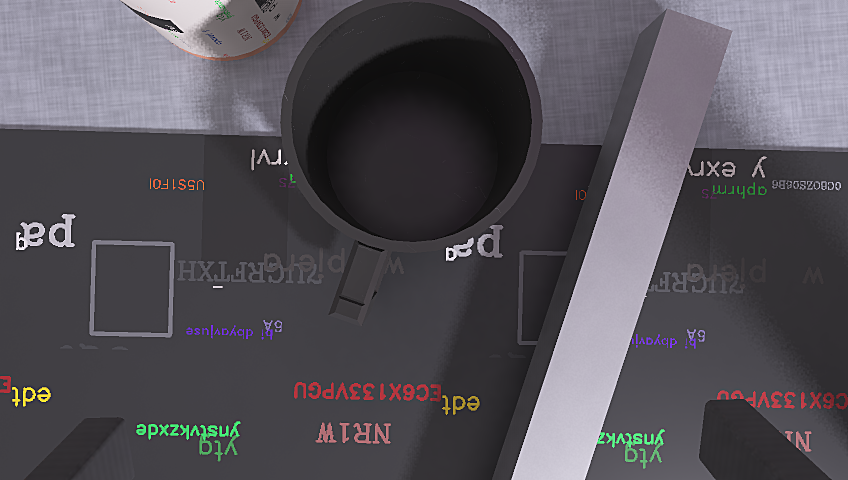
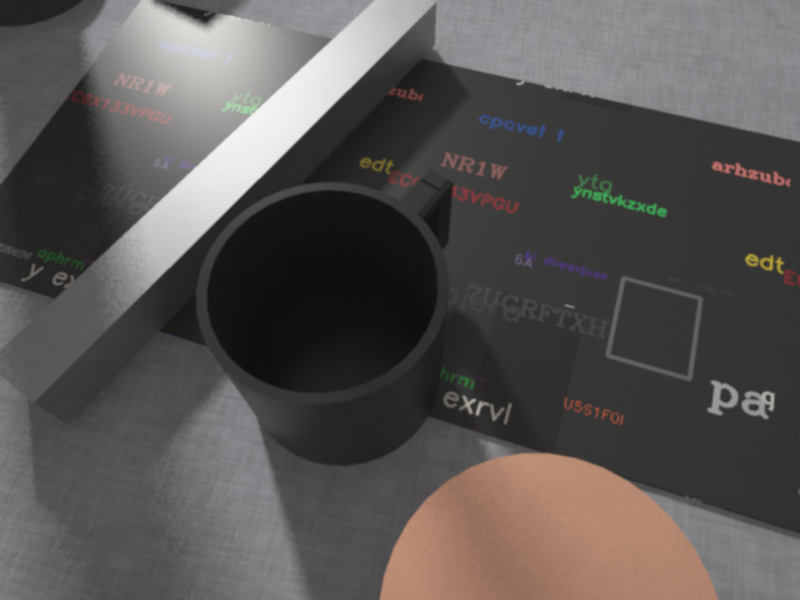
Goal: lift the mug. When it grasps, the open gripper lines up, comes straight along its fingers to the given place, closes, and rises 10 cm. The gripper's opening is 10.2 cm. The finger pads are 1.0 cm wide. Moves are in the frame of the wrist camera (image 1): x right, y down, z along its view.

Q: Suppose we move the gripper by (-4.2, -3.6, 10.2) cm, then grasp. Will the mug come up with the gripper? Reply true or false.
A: false

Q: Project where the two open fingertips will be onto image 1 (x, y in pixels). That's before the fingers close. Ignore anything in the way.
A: (161, 242) and (446, 235)

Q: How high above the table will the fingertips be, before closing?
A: 5.4 cm

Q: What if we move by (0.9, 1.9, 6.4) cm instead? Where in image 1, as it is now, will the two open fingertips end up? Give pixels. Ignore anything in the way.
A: (275, 433) and (624, 423)

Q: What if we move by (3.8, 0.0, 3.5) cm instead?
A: (365, 393) and (785, 381)
